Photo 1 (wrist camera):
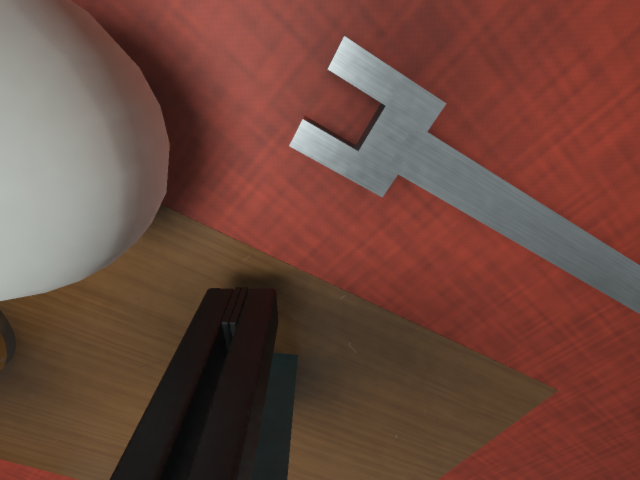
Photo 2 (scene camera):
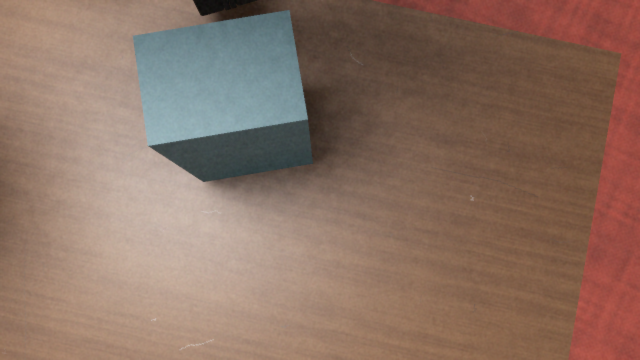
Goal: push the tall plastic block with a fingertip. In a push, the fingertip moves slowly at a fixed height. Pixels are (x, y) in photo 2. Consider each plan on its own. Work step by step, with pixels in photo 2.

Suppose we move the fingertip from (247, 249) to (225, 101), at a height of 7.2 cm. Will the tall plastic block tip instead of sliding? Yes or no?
Center of mass: (238, 111)
The push is 7.2 cm up, and the edge of the base is 1.6 cm past the center of mass.
Tipping takes table friction over about 0.2, and most tables have more.
Answer: Yes

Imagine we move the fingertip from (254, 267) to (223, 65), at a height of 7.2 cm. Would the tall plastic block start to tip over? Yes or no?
Center of mass: (238, 111)
The push is 7.2 cm up, and the edge of the base is 1.6 cm past the center of mass.
Tipping takes table friction over about 0.2, and most tables have more.
Answer: Yes
